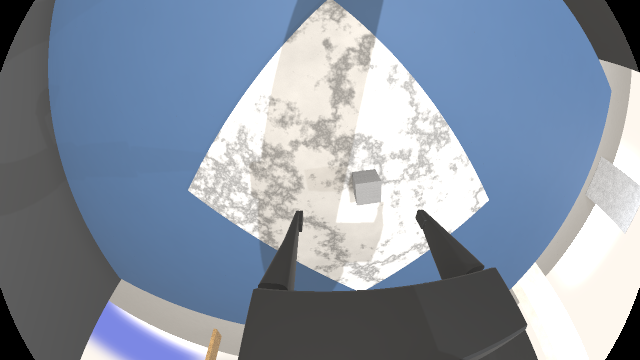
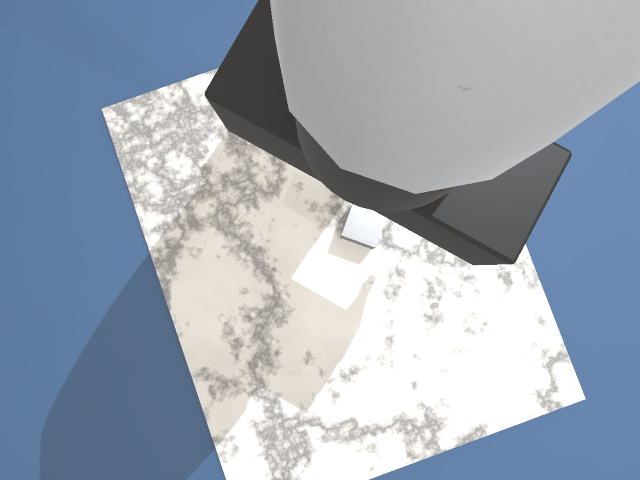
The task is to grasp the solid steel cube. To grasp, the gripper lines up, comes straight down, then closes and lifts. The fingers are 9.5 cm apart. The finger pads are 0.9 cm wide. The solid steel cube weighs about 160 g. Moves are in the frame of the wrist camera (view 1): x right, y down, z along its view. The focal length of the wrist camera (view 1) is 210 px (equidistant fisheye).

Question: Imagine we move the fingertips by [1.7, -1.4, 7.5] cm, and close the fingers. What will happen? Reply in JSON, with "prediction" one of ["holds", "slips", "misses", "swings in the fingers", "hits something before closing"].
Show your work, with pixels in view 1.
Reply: Open fingertips: [323, 191] and [401, 191]
Their height above the table: 0.6 cm
Way in: clear.
The fingers overlap it by 2.1 cm from their tips.
Width at the pads: 2.7 cm
Once gripped, the pads press on it head-on.
Weight: about 160 g
Center of mass: [366, 186], 1.2 cm horizontally from the middle of where it's gripped
The pads can hold that.
Answer: {"prediction": "holds"}

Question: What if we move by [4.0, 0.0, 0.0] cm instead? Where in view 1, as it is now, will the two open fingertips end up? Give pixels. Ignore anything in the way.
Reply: [353, 214] and [453, 211]

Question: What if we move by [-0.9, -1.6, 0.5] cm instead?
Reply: [292, 193] and [405, 194]
